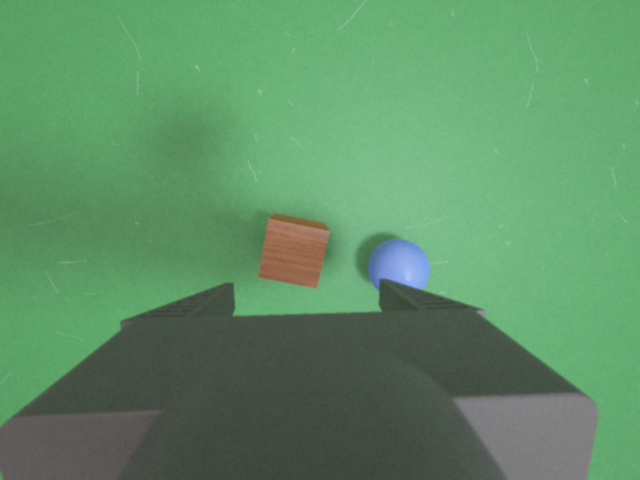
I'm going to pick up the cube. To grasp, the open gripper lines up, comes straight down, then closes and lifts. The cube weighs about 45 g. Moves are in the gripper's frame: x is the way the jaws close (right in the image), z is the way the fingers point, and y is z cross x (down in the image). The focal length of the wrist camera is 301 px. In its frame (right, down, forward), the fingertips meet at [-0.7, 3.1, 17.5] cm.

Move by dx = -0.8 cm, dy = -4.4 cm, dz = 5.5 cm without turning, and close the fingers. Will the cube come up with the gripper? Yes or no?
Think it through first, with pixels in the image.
Open fingertips: [237, 211] and [352, 209]
Their height above the table: 2.4 cm
Way in: clear.
The fingers overlap it by 1.8 cm from their tips.
They meet a corner or a slope.
That's too steep for friction to hold.
Answer: No
